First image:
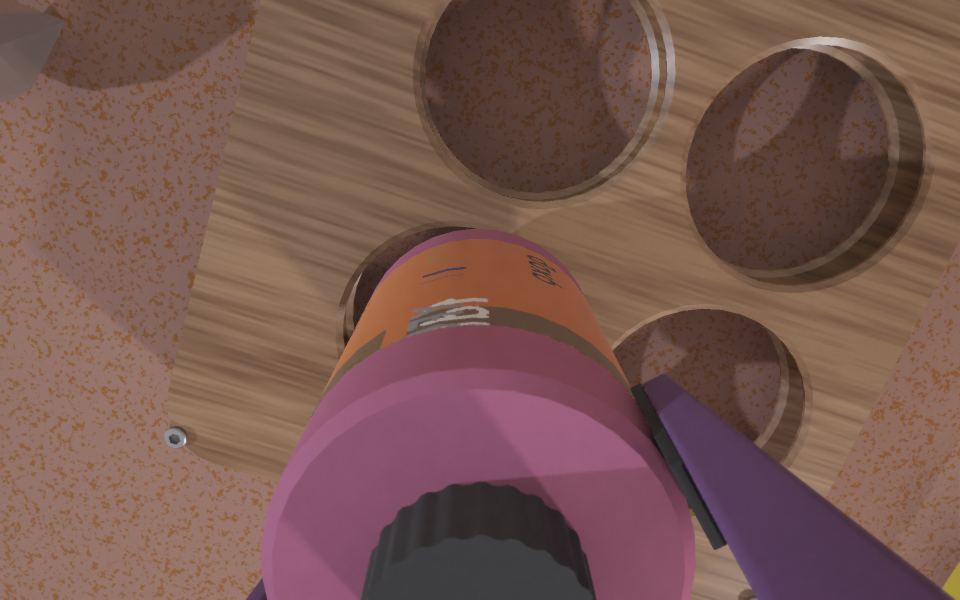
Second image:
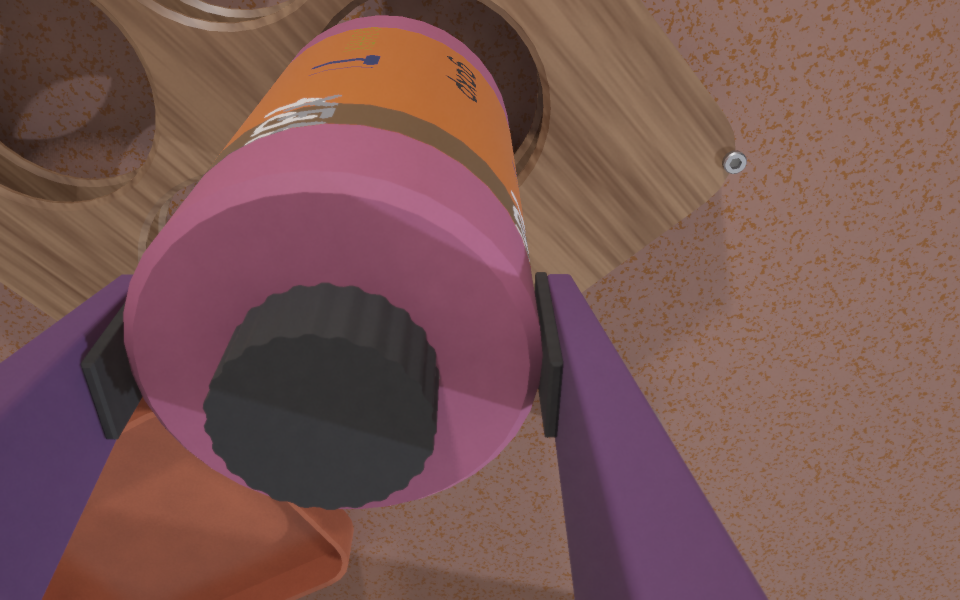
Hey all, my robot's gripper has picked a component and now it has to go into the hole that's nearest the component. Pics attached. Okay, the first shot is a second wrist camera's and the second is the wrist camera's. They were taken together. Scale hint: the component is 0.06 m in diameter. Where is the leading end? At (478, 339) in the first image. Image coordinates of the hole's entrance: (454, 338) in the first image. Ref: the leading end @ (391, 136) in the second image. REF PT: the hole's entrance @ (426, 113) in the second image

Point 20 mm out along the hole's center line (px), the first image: (452, 363)
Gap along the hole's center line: 15.1 mm
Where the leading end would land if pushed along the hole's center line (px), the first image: (477, 322)
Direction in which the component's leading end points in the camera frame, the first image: [0.00, -0.28, 0.96]
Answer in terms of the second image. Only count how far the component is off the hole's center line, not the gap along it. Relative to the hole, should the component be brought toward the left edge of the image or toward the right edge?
It should be brought toward the right edge.
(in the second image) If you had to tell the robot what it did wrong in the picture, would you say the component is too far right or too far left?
I'd say it's too far left.
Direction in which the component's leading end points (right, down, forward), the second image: [-0.02, -0.53, 0.85]
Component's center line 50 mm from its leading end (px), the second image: (371, 222)
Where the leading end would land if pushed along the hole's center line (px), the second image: (396, 117)
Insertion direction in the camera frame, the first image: [0.00, -0.28, 0.96]
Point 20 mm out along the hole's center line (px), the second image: (422, 138)
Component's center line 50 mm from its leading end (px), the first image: (478, 422)
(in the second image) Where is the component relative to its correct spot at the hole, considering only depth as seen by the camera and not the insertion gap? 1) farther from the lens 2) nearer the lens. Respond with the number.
1
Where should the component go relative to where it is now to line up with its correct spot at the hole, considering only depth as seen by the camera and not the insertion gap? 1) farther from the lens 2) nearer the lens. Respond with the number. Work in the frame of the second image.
2
